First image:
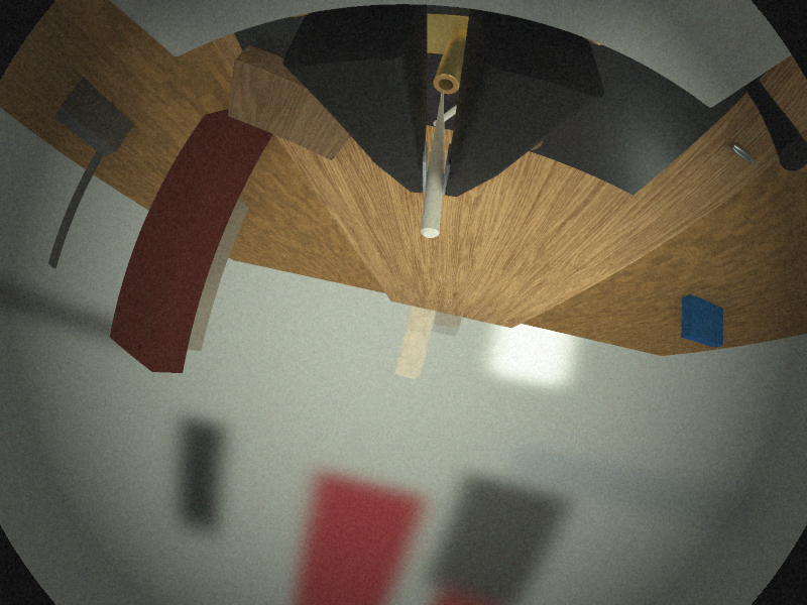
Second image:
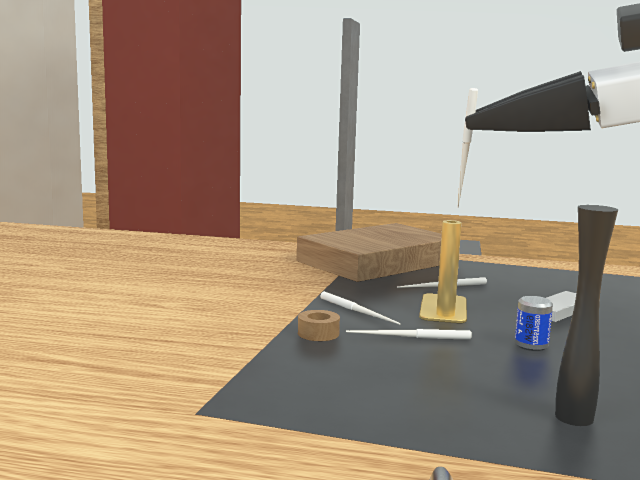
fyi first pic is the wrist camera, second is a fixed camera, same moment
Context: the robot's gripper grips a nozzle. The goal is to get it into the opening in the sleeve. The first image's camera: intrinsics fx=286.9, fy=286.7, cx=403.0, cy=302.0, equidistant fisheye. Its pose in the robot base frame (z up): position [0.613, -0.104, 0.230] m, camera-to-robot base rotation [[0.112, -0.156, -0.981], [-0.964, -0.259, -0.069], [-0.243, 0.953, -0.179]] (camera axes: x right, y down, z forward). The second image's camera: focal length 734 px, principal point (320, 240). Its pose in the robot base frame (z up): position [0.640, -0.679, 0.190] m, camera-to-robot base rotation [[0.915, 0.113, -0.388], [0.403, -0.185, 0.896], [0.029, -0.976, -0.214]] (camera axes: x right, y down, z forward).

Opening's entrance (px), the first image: (445, 84)
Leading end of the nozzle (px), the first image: (442, 90)
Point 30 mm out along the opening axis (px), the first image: (436, 114)
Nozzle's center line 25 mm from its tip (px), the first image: (440, 115)
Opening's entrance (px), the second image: (451, 221)
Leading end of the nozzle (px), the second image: (457, 208)
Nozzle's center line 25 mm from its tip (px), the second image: (461, 177)
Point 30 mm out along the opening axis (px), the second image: (454, 184)
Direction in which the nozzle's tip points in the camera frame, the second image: [-0.06, 0.94, 0.34]
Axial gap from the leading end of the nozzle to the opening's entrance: 11.6 mm
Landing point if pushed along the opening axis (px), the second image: (456, 222)
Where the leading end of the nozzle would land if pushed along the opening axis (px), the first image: (446, 79)

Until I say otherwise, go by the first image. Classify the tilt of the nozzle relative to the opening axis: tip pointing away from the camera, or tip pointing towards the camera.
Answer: Away

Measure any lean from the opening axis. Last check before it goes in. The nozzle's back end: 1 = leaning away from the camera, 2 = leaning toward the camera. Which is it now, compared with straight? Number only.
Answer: 2

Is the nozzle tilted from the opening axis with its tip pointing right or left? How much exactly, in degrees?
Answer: 6° left

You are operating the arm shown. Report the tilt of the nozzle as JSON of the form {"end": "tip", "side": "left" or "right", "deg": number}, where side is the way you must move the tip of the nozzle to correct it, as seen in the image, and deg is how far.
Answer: {"end": "tip", "side": "right", "deg": 6}

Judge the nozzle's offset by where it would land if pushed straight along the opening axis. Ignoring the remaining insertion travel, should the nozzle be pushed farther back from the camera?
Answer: Yes.

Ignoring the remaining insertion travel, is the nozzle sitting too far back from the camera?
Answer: No.
